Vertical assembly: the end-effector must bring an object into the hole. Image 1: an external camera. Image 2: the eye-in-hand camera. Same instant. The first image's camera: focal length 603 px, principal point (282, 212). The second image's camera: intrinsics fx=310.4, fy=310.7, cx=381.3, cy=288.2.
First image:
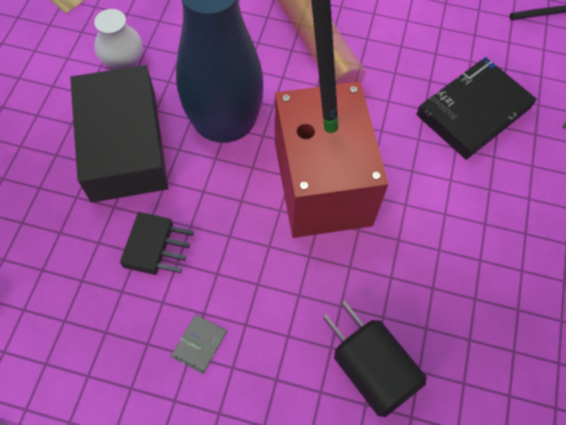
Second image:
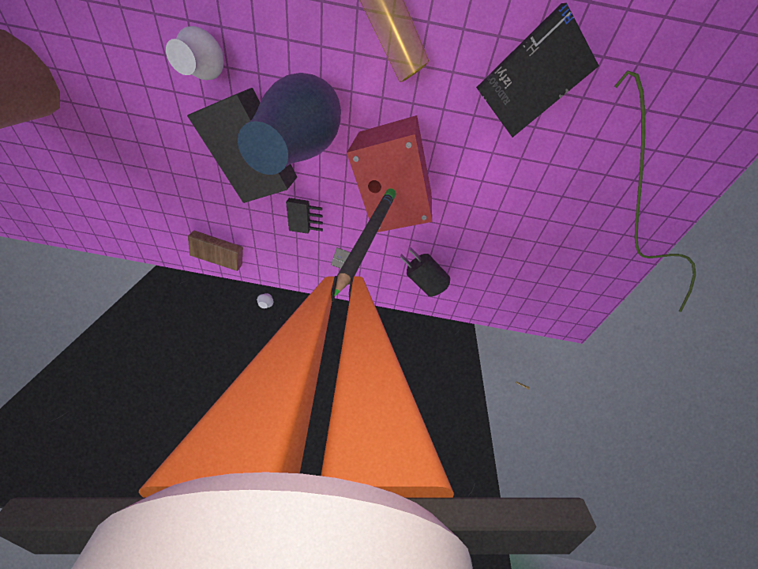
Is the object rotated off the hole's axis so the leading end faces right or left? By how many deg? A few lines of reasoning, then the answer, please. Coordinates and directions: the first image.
Leading end at (331, 128)
50 mm back along its center line: (326, 65)
If it were straight, that would be at (340, 67)
The difference has a component of 14.8 px left
At about 2.18 px/mm, that's 14.8 / 2.18 = 6.8 mm
Its tail end leans asin(6.8 / 50) = 8° that way, so its leading end points right
Answer: Right, 8°

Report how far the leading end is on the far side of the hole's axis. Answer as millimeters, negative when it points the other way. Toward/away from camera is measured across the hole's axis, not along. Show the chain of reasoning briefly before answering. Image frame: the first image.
The first image: leading end at (331, 128), hole at (305, 131)
The second image: leading end at (391, 192), hole at (374, 186)
Let g be the gap along the axis, d the offset away from the first image's camera, and s the offset to the right in the first image
s ≈ 13.4 mm
In the first image it looks 3.0 mm out along the axis: 0.55 g + 0.83 d - 0.03 s = 3.0
In the second image it looks 0.2 mm out along the axis: 0.41 g - 0.87 d - 0.26 s = 0.2
Solving: g = 7.3 mm, d = -0.8 mm
Answer: -0.8

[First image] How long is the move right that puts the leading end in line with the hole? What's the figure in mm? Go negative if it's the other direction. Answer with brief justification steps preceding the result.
Leading end at (331, 128), hole at (305, 131)
Gap along the axis ≈ 7.3 mm
Pushed straight in, it lands at (330, 135)
Its miss has a component of 24.6 px right
Scale that way ≈ 1.83 px/mm
Offset = 24.6 / 1.83 = 13.4 mm
Answer: -13.4

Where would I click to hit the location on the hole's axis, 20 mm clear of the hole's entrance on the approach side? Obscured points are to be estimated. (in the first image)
(307, 110)

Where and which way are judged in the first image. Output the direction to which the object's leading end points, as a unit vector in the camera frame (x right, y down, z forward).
[0.12, 0.45, 0.88]

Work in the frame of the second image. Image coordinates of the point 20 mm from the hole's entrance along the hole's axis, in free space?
(371, 198)

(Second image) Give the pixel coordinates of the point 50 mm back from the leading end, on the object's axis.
(373, 225)

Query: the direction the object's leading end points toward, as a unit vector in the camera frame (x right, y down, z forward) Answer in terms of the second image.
[0.24, -0.63, 0.74]

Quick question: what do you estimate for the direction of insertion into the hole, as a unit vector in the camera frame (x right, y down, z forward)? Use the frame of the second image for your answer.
[0.11, -0.66, 0.75]

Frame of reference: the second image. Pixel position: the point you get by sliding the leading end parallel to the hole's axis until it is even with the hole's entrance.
(392, 188)
